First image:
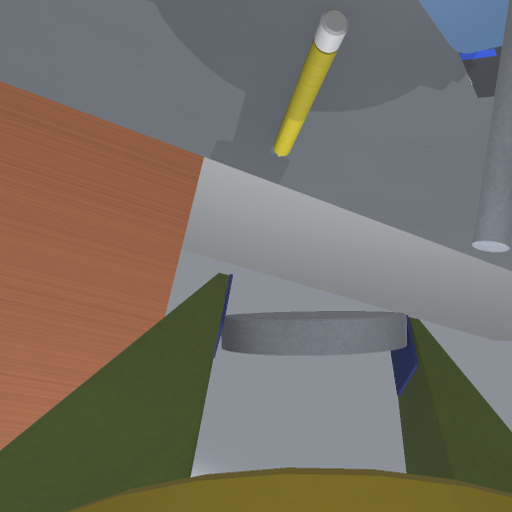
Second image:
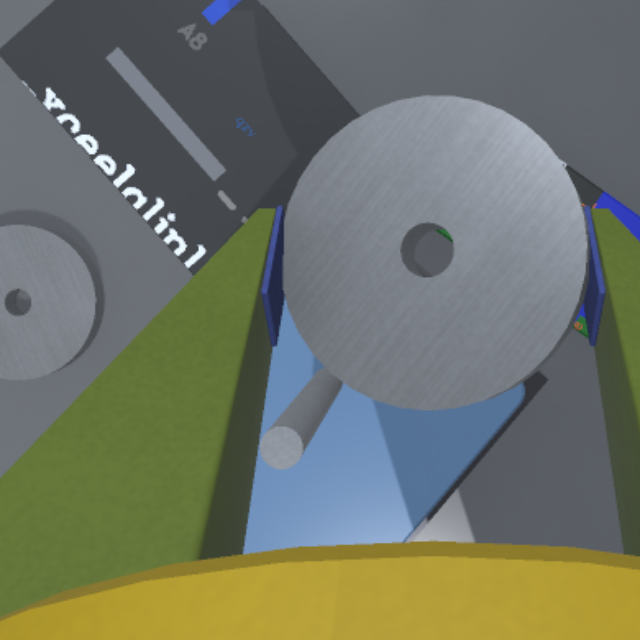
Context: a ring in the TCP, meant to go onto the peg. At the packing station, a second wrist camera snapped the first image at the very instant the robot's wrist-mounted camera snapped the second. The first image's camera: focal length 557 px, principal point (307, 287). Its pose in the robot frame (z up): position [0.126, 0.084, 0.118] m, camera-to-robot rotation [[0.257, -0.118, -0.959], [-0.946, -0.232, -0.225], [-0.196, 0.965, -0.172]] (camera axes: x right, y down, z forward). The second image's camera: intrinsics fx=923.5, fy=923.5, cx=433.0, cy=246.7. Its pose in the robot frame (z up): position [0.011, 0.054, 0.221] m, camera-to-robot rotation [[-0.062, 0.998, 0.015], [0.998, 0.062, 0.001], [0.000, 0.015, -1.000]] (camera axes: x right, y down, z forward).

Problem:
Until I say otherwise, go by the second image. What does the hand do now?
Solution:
Tilt the ring's tail end 14 degrees right and 7 degrees toward the bottom of the picture, pivoting on its leading end. Shift the ring 23 mm left and 28 mm toward the bottom of the picture. Then guide it straight on.
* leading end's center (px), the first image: (313, 314)
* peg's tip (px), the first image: (490, 246)
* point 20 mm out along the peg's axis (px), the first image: (473, 361)
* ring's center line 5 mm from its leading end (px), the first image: (313, 338)
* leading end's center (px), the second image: (439, 255)
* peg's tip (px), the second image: (281, 447)
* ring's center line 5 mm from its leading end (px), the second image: (429, 251)
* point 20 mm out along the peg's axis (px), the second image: (254, 485)
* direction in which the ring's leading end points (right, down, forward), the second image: [0.24, 0.11, 0.97]
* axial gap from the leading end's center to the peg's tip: 15 mm
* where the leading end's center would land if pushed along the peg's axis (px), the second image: (438, 252)
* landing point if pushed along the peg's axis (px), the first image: (326, 248)
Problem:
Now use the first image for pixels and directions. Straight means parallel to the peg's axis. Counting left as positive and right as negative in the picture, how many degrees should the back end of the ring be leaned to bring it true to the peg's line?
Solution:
11°
